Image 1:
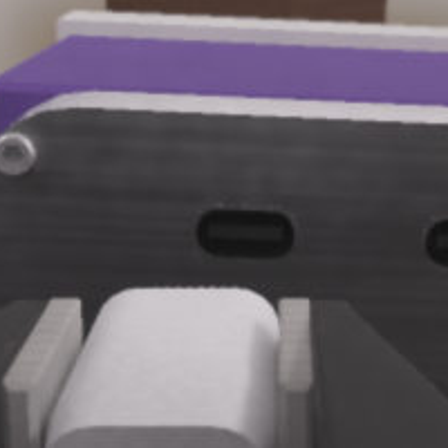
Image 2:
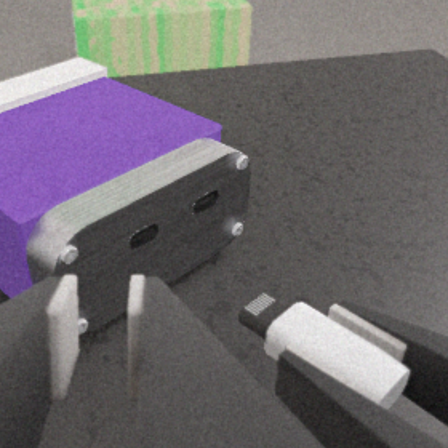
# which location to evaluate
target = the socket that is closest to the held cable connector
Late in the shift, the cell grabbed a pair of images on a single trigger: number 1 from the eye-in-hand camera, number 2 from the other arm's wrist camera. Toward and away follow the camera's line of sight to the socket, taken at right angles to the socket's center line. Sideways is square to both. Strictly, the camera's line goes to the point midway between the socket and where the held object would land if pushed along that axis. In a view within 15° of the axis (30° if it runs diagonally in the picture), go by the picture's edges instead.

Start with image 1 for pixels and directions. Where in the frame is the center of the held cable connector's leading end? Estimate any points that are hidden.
[196, 315]

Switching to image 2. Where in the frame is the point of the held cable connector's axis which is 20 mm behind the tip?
[322, 352]

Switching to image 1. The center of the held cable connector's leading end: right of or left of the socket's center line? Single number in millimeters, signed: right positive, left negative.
-2.7

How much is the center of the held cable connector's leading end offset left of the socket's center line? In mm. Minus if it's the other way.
+2.7

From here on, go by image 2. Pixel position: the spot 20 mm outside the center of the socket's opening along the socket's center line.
[192, 268]

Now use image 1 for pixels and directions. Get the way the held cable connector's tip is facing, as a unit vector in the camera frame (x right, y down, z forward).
[0.00, -0.23, 0.97]

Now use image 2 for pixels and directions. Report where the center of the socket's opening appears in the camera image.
[144, 236]

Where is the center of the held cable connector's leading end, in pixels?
[252, 306]

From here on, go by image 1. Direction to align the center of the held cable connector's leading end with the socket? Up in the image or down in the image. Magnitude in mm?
Down, 3.3 mm

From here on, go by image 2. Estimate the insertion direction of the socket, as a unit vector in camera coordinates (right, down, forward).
[-0.66, -0.44, 0.61]

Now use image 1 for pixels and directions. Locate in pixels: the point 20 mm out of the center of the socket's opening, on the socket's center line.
[239, 281]

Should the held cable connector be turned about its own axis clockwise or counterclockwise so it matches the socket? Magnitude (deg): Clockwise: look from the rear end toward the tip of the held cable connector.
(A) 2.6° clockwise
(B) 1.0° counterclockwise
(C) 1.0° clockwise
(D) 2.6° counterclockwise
A

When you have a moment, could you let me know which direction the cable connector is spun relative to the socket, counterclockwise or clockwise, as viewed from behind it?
Counterclockwise

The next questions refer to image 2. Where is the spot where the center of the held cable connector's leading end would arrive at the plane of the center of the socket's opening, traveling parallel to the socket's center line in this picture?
[136, 231]

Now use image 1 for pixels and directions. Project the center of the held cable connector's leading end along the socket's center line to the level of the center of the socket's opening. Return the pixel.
[221, 205]

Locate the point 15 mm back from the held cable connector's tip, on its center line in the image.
[182, 376]

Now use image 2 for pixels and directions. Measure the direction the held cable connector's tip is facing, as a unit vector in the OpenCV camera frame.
[-0.66, -0.44, 0.61]

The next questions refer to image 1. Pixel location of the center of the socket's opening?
[245, 234]
